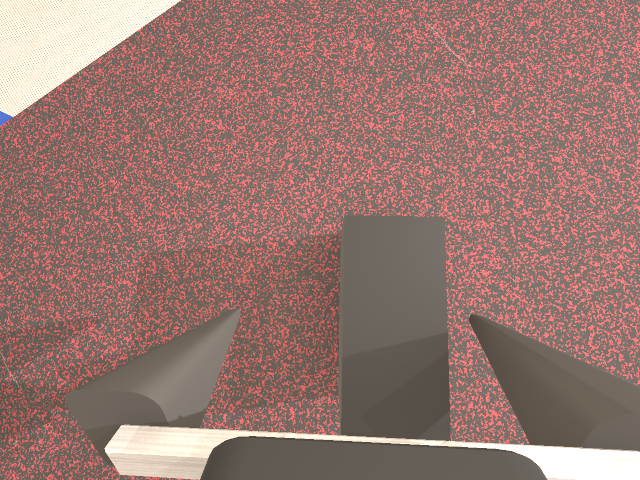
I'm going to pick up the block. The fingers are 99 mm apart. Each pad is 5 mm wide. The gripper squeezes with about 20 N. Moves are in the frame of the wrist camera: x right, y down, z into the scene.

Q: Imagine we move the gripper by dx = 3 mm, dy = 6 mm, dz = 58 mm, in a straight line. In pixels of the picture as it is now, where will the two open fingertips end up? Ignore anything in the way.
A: (272, 296) and (420, 299)

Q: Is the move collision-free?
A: No
